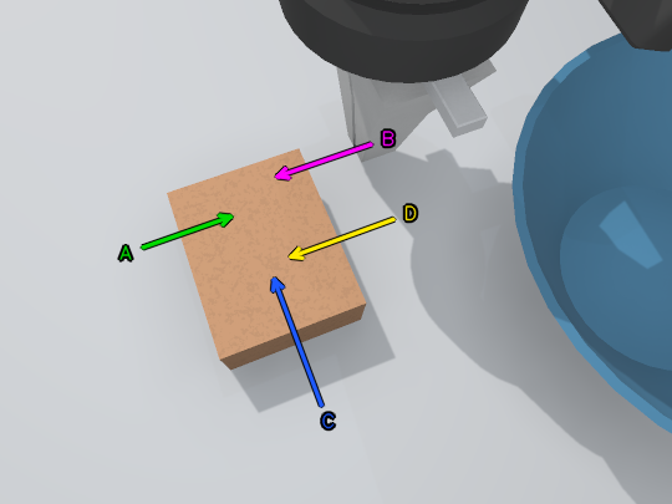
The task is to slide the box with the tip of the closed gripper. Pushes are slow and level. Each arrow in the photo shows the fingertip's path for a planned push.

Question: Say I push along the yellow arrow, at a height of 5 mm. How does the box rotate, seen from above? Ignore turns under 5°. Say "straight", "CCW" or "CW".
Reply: straight
